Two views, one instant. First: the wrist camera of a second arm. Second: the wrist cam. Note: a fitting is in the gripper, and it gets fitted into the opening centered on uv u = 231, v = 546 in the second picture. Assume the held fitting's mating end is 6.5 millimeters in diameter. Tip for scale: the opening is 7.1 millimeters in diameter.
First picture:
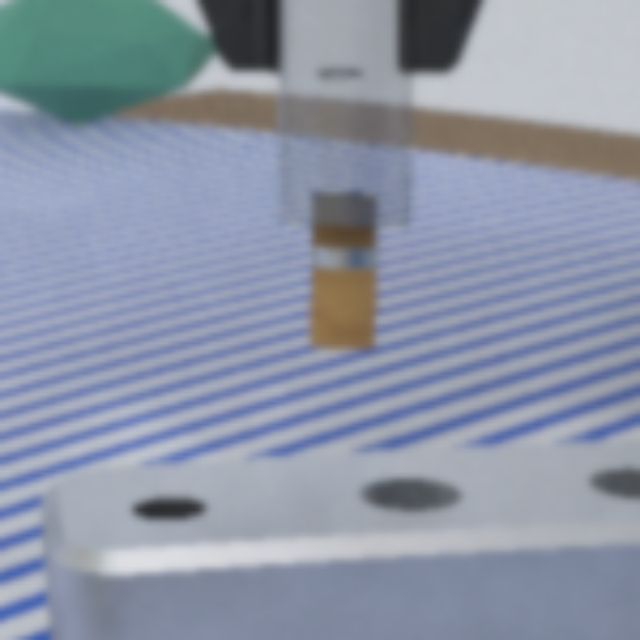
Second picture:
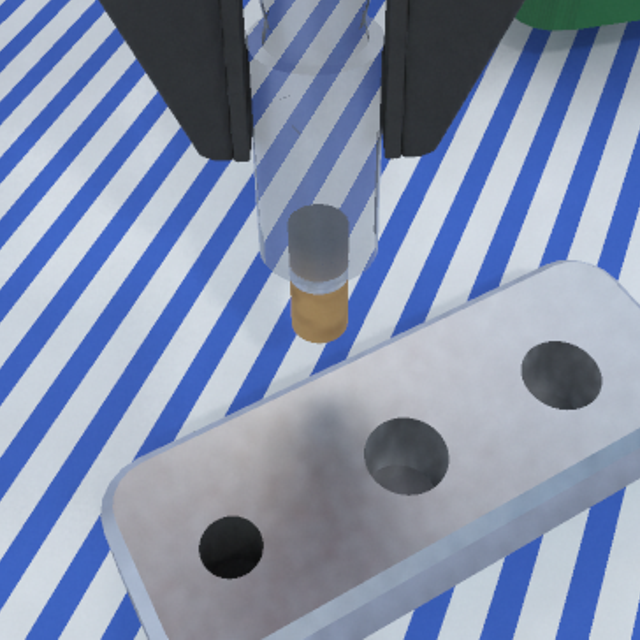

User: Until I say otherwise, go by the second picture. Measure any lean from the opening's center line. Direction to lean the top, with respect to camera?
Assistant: Toward the camera.
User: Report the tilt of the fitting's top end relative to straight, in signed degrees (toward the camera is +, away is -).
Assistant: -9°
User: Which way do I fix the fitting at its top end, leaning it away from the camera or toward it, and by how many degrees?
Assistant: Toward the camera, 9°
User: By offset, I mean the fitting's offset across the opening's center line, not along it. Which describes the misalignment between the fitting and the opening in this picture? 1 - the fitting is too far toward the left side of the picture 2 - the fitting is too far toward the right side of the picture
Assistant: 2
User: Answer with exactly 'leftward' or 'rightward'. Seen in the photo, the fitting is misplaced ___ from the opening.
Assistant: rightward
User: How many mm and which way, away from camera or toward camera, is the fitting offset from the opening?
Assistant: 21.4 mm away from the camera.
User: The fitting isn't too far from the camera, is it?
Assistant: Yes, it is.
